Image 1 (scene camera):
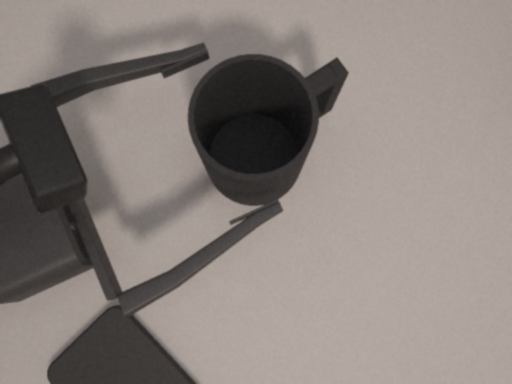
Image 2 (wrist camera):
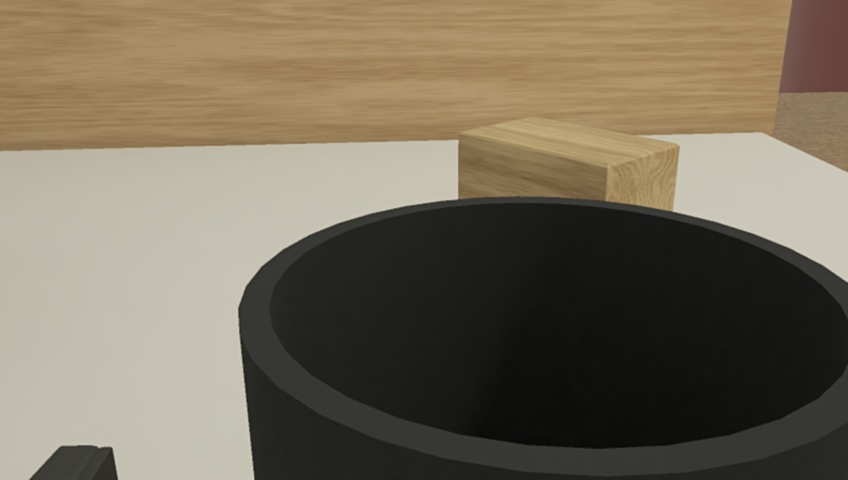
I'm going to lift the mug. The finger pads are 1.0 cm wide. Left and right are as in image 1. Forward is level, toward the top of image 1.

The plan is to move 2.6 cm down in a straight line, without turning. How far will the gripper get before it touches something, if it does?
All the way
